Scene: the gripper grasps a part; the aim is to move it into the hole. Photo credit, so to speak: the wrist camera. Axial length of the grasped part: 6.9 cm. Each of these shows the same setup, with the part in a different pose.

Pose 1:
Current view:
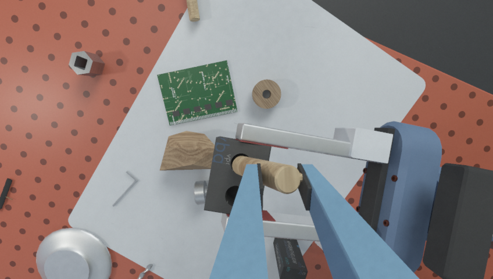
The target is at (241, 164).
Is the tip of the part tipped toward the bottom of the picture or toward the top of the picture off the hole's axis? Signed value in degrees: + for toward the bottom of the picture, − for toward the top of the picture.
1.4
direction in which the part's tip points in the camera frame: [-0.32, 0.00, 0.95]

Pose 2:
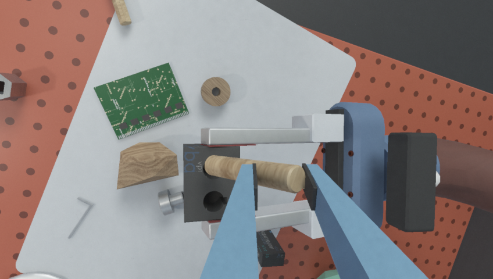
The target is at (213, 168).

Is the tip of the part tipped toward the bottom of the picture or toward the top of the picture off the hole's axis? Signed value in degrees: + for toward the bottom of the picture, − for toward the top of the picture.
0.4
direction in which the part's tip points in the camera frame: [-0.65, -0.02, 0.76]

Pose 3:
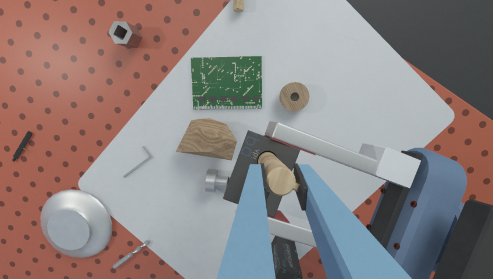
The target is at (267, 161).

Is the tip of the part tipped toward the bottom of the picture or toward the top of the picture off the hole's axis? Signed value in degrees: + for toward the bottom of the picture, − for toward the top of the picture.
-0.3
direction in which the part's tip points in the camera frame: [-0.01, -0.05, 1.00]

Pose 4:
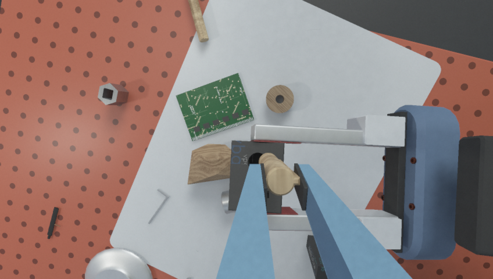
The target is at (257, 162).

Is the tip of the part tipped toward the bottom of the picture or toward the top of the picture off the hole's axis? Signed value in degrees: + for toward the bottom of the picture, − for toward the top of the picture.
-3.8
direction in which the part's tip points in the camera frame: [0.00, -0.04, 1.00]

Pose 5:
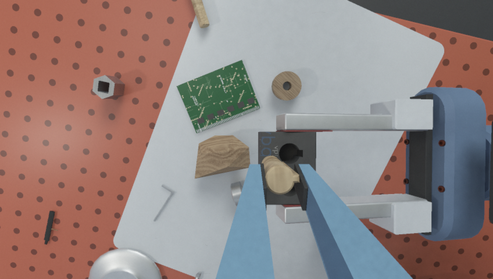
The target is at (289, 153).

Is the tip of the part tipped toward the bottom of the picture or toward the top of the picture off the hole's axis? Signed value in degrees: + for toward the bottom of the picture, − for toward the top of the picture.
1.0
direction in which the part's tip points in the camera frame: [0.03, 0.00, 1.00]

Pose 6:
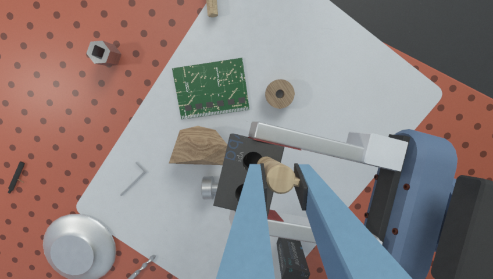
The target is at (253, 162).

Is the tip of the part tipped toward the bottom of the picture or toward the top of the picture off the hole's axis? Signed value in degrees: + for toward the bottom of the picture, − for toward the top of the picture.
2.6
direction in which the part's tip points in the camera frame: [-0.02, 0.01, 1.00]

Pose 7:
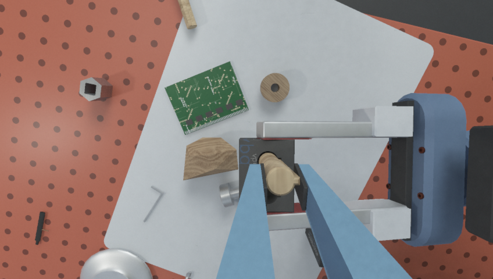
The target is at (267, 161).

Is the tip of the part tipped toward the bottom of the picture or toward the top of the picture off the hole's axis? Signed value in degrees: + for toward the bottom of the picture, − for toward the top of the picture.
0.0
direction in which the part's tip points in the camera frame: [0.00, -0.04, 1.00]

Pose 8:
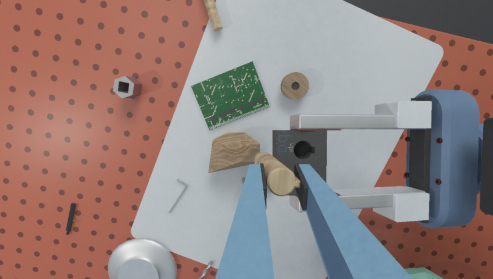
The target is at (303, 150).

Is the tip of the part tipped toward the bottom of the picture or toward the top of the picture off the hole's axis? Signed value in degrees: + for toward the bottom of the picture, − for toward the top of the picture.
-1.2
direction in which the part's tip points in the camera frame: [-0.05, -0.06, 1.00]
